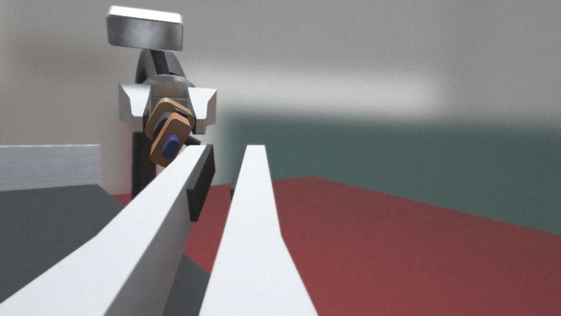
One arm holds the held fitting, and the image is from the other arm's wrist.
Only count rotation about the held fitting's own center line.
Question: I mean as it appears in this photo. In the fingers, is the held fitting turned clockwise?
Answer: yes

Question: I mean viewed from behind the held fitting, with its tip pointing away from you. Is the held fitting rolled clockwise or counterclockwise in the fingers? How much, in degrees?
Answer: counterclockwise, 28°

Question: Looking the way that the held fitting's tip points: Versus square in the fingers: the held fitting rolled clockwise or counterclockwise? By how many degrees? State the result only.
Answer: counterclockwise, 28°

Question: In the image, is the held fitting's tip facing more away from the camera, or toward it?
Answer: toward
